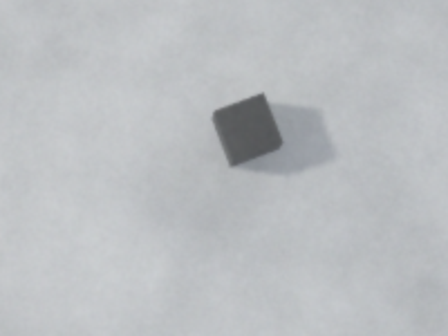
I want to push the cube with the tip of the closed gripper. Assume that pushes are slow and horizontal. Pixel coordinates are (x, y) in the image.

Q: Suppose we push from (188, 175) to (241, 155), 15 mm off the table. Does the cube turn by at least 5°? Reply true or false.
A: true
